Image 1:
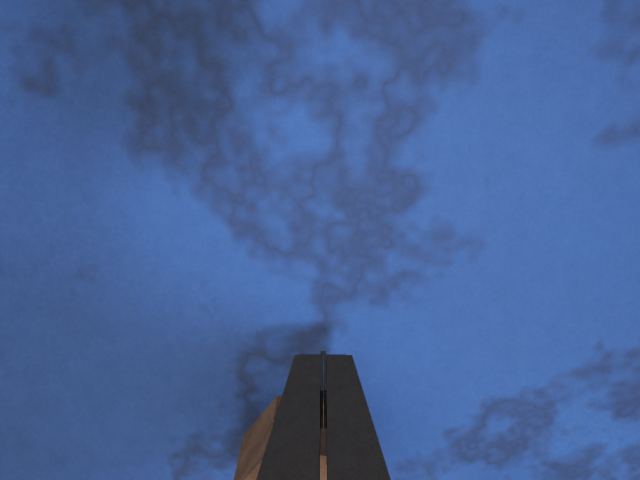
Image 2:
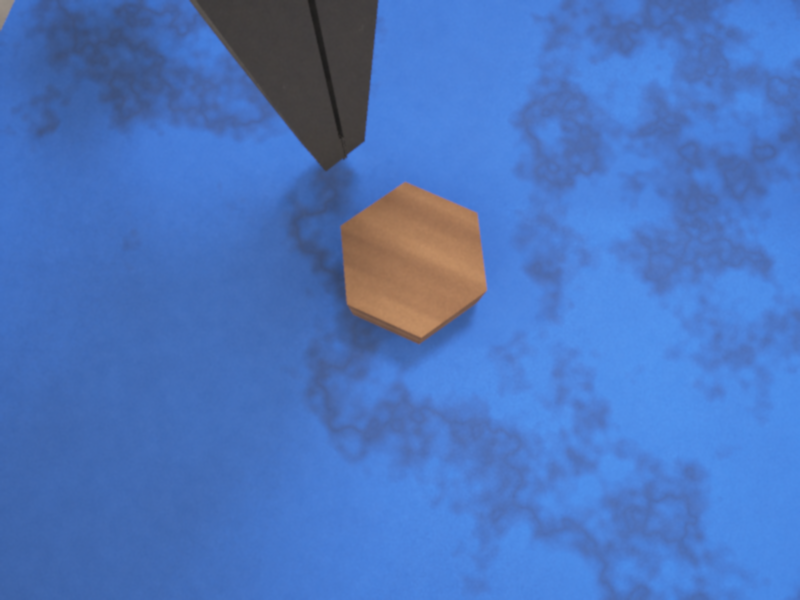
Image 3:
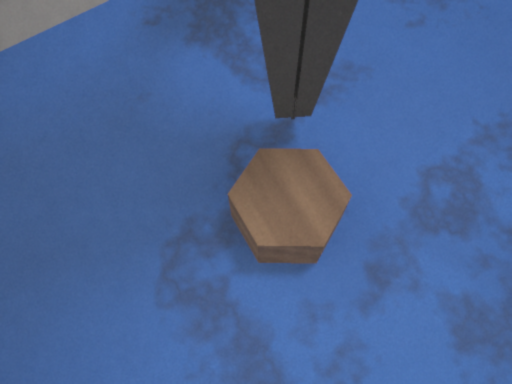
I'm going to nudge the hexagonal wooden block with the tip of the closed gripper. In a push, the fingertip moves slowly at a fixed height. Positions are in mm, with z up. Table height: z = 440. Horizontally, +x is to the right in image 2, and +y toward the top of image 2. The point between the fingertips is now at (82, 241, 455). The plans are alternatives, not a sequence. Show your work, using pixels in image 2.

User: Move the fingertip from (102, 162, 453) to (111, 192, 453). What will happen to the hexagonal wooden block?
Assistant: Center of mass: (412, 266)
Path: (393, 388) to (422, 292)
Looking along the push, its line passes 6 mm right of the center of mass.
Pushing on the right turns it counterclockwise.
Answer: It slides, and turns counterclockwise by about 15° (seen from above).

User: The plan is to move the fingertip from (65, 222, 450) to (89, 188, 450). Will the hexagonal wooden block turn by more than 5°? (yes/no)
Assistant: Center of mass: (412, 266)
Path: (281, 204) to (354, 305)
Looking along the push, its line passes 23 mm right of the center of mass.
Pushing on the right turns it counterclockwise.
Answer: yes
